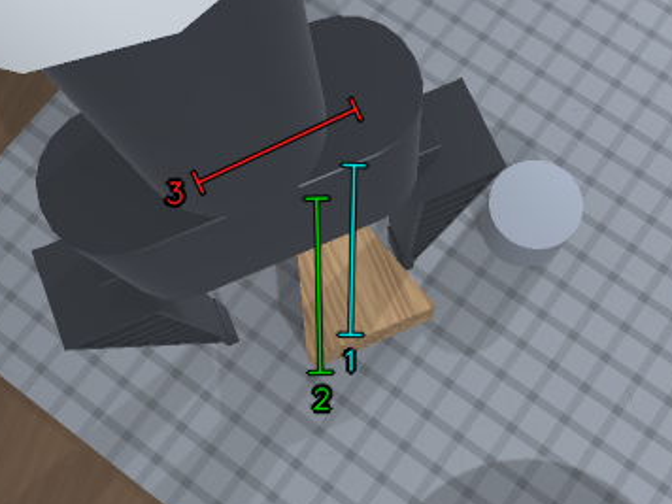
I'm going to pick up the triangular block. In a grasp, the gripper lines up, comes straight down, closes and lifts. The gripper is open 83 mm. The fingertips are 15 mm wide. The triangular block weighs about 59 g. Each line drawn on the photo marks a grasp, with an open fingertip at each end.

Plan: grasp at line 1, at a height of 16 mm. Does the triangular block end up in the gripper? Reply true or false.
false
